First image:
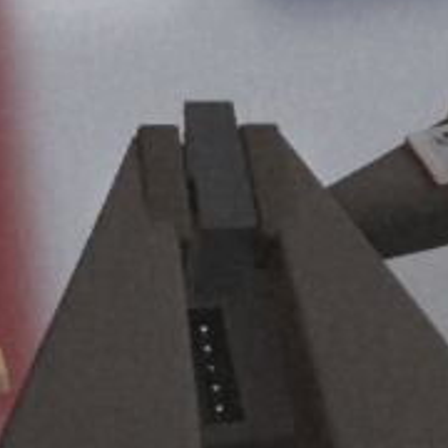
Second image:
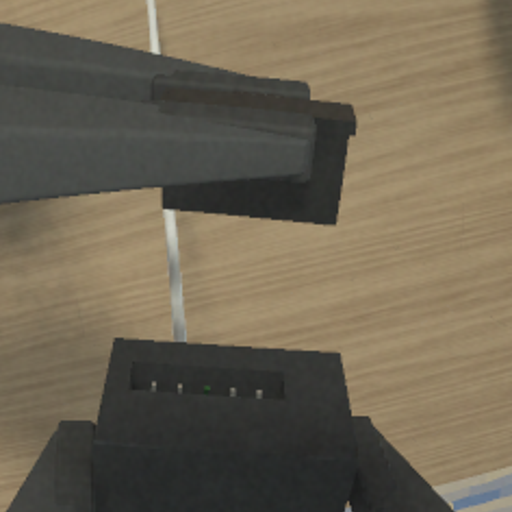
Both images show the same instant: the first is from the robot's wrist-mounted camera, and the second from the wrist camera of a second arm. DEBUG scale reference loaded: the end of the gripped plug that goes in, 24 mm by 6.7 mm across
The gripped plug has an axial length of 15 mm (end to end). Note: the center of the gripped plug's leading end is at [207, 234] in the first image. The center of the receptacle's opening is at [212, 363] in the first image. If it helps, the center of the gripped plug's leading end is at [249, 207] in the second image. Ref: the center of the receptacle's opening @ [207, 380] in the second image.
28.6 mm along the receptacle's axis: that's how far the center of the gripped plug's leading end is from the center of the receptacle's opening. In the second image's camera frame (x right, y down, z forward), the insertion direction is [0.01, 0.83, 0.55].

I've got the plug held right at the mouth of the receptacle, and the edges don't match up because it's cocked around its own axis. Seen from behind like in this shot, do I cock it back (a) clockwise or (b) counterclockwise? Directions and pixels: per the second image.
b
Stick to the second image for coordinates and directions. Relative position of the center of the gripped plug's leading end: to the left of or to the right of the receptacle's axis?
right
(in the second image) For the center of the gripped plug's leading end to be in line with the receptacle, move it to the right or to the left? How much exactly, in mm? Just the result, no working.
3.8 mm left
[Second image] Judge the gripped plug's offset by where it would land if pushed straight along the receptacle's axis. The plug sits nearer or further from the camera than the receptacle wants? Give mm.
Further, 3.5 mm.
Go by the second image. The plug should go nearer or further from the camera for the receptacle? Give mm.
Nearer, 3.5 mm.
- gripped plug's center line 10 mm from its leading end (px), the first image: [214, 186]
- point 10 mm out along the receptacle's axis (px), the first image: [219, 328]
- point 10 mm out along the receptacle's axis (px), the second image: [212, 328]
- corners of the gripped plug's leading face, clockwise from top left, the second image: [167, 189], [332, 205], [335, 227], [161, 210]
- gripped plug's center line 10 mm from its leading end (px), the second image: [255, 140]
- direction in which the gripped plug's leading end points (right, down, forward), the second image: [0.01, 0.83, 0.55]
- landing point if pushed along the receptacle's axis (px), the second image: [232, 369]
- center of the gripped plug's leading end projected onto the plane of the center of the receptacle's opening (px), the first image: [190, 345]
